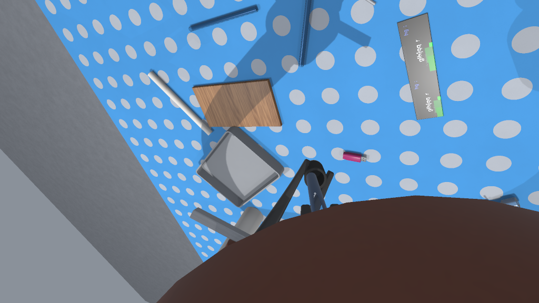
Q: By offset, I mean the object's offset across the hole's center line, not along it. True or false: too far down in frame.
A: False
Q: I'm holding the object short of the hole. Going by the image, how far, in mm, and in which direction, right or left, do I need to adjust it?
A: 2.7 mm, right
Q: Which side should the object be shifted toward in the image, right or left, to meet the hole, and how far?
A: Right, 2.7 mm
